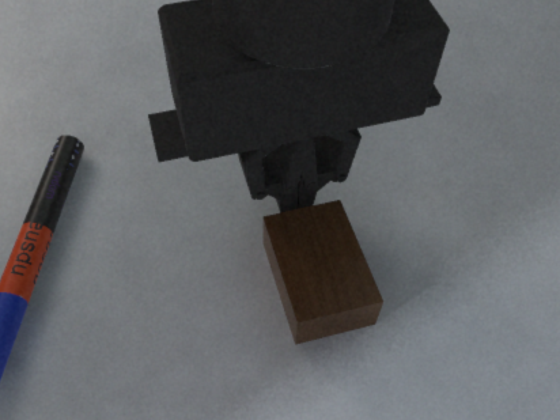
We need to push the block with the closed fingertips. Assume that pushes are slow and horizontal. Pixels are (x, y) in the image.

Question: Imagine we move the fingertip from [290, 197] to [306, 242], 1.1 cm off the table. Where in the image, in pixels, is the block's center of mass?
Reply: [318, 269]

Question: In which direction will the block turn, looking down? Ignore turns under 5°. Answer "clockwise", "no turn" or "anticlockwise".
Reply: no turn
